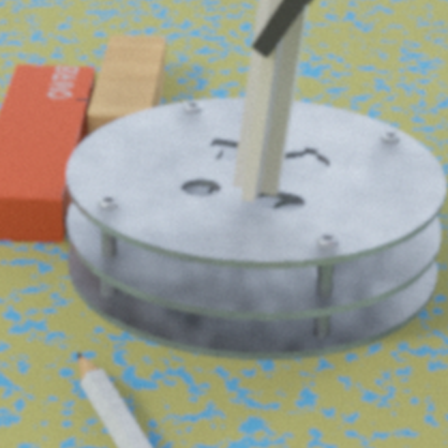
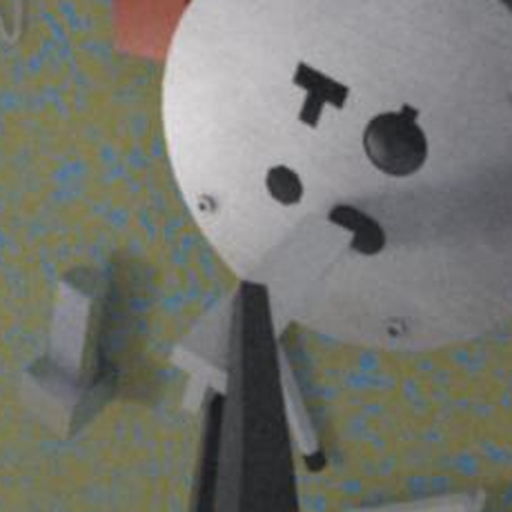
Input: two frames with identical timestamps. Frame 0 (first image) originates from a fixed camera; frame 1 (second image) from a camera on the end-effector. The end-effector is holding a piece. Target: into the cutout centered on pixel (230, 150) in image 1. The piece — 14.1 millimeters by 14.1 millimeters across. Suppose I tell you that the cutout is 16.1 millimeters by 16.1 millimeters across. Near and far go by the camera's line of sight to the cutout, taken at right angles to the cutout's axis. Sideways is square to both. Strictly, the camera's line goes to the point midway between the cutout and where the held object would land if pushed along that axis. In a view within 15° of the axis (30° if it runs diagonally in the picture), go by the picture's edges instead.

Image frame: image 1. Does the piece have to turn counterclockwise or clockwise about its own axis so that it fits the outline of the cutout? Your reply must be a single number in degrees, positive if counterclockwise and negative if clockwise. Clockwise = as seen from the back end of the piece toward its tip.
-3.3
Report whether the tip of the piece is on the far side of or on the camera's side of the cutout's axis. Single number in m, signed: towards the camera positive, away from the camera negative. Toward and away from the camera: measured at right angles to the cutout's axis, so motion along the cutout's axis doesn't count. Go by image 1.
0.0403
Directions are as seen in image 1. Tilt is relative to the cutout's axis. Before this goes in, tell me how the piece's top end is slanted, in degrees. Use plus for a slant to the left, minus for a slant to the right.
-5.6°
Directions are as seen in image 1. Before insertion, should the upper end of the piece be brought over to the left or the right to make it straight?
left
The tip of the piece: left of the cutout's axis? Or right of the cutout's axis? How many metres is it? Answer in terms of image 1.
0.0076 m right
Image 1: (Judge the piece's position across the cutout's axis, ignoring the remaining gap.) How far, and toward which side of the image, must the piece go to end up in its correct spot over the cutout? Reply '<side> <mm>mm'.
left 7.6mm
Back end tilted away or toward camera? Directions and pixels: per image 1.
away
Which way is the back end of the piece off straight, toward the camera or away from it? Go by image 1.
Away from the camera, by 4.2°.
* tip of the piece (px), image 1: (252, 193)
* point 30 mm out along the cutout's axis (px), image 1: (233, 66)
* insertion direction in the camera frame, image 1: [0.01, 0.88, 0.48]
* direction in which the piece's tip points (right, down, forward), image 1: [-0.10, 0.90, 0.42]
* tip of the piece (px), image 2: (324, 242)
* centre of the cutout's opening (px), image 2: (315, 99)
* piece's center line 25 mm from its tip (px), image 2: (288, 283)
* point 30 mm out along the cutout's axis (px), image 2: (255, 137)
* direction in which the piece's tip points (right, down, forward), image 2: [0.41, -0.31, 0.86]
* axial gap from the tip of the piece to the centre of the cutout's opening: 0.0043 m
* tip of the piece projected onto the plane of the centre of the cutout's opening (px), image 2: (331, 235)
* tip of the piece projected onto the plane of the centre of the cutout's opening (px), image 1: (252, 205)
